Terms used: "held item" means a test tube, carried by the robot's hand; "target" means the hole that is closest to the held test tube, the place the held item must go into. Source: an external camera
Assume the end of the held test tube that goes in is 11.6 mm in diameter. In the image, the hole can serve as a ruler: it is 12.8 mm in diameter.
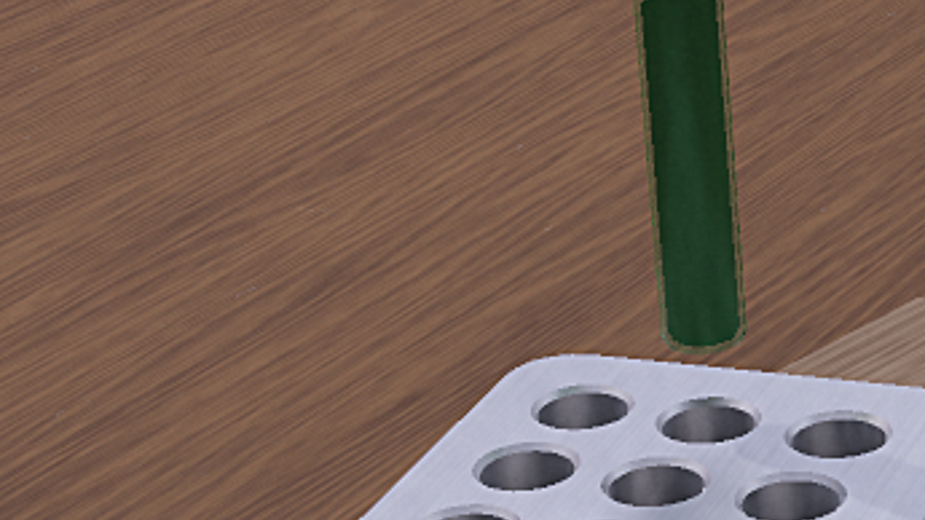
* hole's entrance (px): (708, 420)
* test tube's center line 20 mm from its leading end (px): (693, 201)
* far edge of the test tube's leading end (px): (703, 323)
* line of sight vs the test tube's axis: 66 deg
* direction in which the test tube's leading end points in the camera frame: [0.08, 0.93, 0.36]
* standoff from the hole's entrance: 12.2 mm
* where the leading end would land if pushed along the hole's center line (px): (710, 419)
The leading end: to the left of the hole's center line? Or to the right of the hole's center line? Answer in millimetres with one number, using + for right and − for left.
0.4
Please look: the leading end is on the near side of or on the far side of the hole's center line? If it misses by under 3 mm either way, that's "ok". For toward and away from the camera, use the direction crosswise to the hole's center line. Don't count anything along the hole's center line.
ok
